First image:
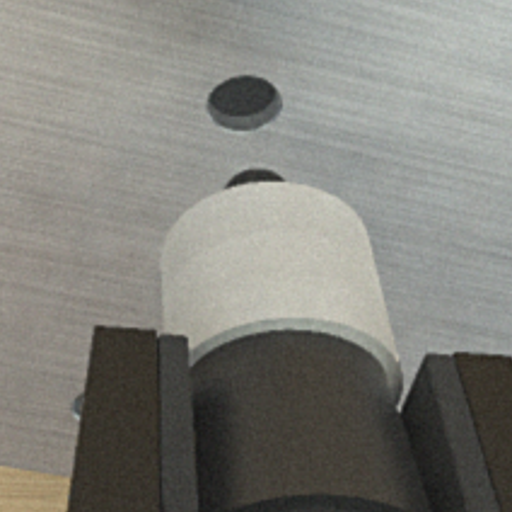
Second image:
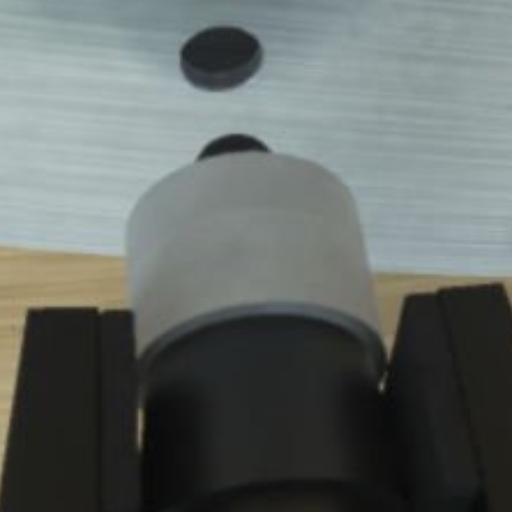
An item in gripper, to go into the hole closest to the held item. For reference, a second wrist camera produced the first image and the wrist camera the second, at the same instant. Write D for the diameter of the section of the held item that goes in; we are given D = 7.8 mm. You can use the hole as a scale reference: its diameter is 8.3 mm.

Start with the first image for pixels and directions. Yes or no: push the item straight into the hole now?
Yes. It's lined up and straight, so push it straight in.
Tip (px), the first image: (255, 190)
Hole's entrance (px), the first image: (243, 105)
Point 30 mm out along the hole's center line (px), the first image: (273, 321)
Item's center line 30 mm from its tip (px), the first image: (293, 460)
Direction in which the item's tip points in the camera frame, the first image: [-0.01, -0.58, 0.82]
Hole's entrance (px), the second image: (221, 60)
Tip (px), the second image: (233, 158)
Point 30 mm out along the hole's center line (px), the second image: (250, 302)
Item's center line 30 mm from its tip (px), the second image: (266, 444)
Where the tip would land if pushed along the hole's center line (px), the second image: (221, 60)
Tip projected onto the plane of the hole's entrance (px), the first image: (243, 105)
